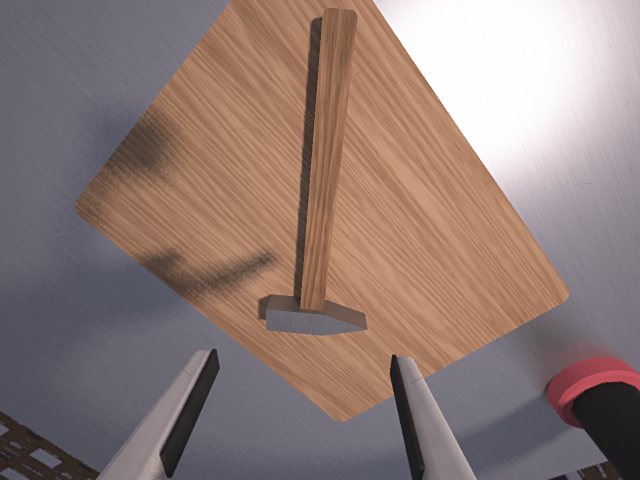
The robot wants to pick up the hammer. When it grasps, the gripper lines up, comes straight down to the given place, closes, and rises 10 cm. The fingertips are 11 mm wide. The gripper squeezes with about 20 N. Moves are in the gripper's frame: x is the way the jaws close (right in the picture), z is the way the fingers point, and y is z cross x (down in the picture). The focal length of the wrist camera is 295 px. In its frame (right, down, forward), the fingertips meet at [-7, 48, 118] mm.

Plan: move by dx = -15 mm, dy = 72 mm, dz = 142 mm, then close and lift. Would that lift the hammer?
No

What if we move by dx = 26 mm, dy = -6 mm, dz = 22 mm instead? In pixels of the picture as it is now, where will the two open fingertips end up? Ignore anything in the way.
[289, 313] and [441, 317]

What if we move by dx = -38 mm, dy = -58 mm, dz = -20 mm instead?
[22, 247] and [277, 252]

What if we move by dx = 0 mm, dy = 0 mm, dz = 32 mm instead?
[240, 309] and [378, 313]

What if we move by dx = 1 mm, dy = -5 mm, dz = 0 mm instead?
[219, 348] and [394, 354]
